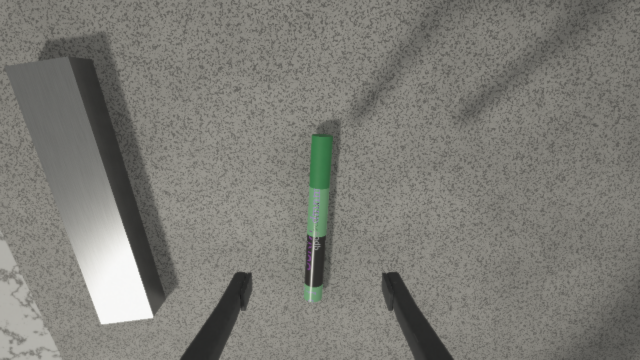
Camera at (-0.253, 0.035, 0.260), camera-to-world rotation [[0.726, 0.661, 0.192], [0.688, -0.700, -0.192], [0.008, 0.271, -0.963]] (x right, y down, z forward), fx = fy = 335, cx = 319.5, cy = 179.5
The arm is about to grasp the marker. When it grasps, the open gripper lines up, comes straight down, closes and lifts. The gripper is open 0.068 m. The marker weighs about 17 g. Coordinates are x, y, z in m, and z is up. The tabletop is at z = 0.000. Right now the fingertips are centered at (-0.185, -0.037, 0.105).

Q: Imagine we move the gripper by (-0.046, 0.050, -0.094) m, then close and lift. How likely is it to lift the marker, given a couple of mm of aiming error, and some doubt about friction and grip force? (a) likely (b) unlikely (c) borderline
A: b

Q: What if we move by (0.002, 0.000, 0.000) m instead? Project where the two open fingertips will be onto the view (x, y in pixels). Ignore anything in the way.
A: (255, 283) and (384, 282)

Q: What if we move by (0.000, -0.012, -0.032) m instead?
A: (249, 264) and (358, 264)

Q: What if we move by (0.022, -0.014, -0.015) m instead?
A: (270, 303) and (385, 303)

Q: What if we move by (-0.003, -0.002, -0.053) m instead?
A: (261, 236) and (362, 236)
